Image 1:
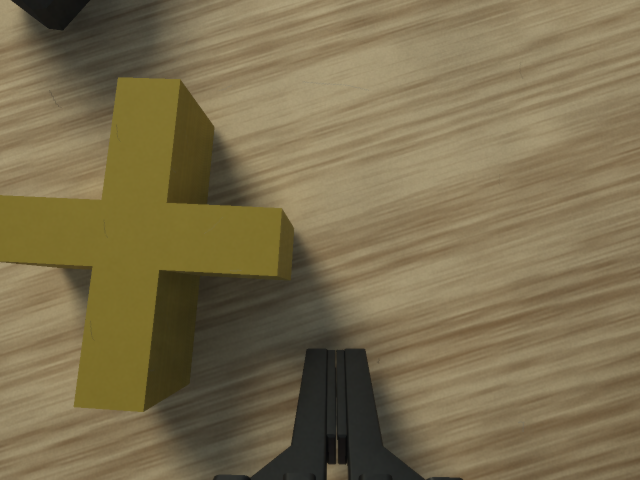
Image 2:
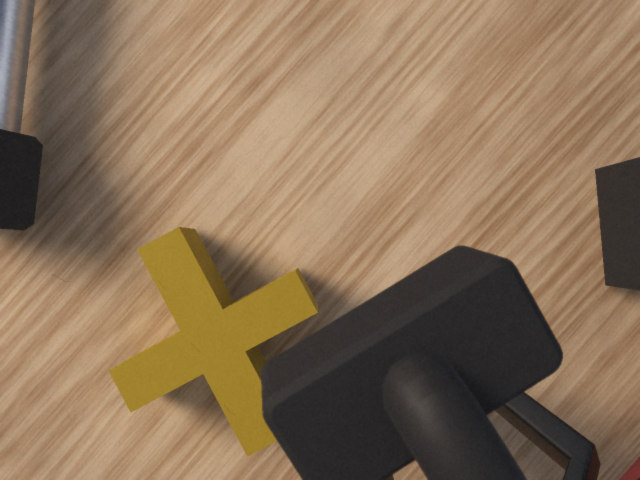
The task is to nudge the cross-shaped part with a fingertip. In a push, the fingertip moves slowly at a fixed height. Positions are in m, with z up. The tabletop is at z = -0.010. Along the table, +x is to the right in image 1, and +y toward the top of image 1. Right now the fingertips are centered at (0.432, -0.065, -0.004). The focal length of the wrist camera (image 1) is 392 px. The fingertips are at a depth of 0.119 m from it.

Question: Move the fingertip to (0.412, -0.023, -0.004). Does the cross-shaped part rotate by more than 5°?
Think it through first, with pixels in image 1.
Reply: The push goes from (336, 363) to (271, 228).
In image 1, it goes mostly up.
The center of mass is at (156, 242). Projected to the push's height, it's at (169, 246).
The push's line passes right of the center of mass.
Pushing up, right of the center of mass, turns it counterclockwise.
Answer: Yes.

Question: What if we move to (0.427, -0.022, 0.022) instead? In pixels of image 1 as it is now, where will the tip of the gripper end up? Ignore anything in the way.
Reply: (314, 203)

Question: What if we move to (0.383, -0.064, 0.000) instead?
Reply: (171, 361)

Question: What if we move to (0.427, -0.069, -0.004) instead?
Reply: (318, 375)
